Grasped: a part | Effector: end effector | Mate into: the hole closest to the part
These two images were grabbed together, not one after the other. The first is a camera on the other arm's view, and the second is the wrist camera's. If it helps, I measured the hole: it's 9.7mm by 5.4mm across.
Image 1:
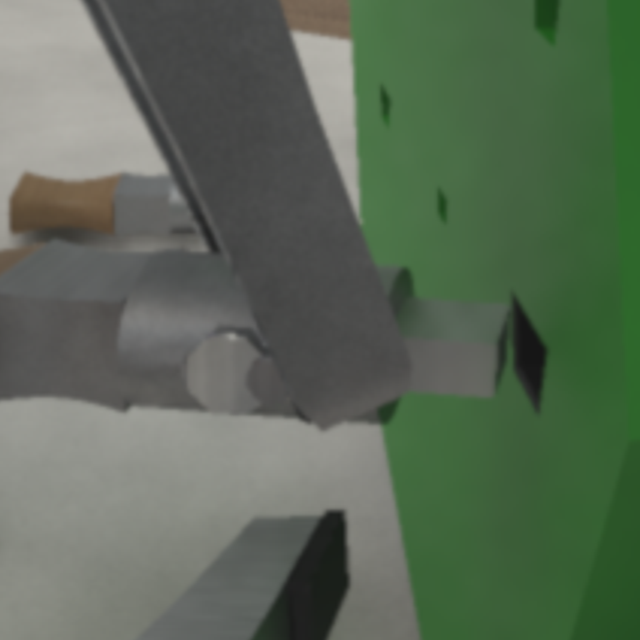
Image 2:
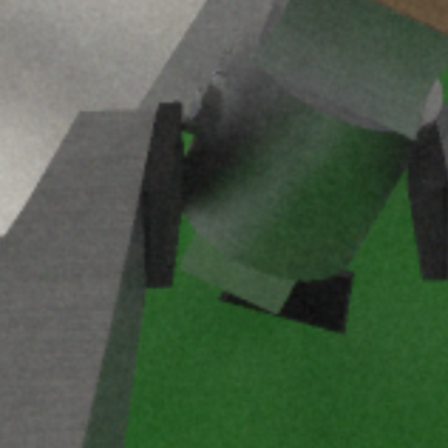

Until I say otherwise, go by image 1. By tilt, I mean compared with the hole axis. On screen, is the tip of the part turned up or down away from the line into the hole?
down
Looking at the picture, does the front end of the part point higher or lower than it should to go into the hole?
lower
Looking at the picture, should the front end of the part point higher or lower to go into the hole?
higher
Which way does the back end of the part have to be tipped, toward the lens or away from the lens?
Toward the lens
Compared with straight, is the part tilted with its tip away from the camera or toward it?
It's tilted with its tip toward the camera.
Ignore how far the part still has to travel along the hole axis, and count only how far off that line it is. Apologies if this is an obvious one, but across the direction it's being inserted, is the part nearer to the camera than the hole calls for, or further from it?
nearer
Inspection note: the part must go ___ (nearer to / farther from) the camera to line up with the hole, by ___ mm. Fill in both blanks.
Farther from, 4.6 mm
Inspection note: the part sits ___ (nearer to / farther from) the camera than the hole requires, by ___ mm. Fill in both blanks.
Nearer to, 4.6 mm
